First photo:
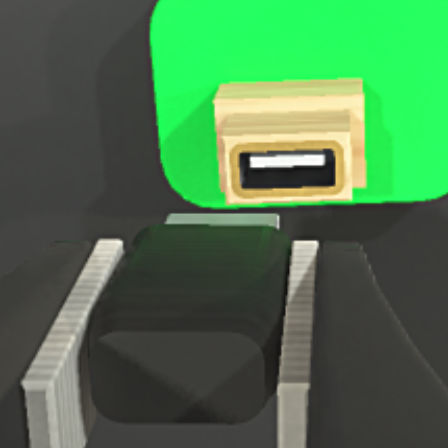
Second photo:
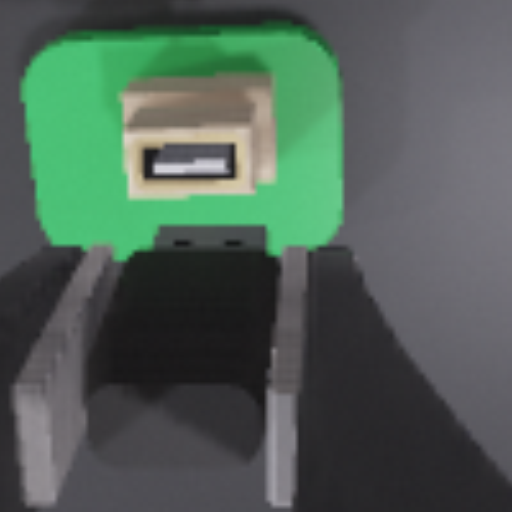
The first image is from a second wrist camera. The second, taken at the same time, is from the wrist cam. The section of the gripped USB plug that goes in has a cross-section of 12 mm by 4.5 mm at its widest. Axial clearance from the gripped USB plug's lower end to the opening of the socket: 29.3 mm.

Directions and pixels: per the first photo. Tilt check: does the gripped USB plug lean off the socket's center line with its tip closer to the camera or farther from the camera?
farther
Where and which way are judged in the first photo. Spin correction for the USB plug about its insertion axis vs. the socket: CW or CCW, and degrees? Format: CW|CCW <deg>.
CCW 2
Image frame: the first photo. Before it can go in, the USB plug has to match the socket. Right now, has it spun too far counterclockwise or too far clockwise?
clockwise
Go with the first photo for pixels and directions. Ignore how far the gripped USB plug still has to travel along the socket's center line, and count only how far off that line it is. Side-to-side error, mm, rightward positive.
-5.8 mm
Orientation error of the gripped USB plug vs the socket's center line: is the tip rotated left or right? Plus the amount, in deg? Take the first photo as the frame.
1° right
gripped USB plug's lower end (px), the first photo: (224, 233)
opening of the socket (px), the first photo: (287, 169)
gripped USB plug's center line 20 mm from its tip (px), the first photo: (204, 293)
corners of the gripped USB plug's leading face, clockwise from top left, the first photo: (168, 212), (279, 213), (279, 253), (170, 252)
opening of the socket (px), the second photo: (189, 162)
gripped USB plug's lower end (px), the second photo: (213, 243)
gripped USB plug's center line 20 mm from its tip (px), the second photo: (196, 320)
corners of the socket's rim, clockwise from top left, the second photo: (139, 145), (235, 141), (238, 179), (143, 183)
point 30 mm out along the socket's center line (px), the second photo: (160, 235)
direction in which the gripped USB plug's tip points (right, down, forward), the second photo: [0.01, -0.41, 0.91]
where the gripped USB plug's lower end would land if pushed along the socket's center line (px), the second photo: (232, 171)
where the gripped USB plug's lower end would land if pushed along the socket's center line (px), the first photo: (243, 160)
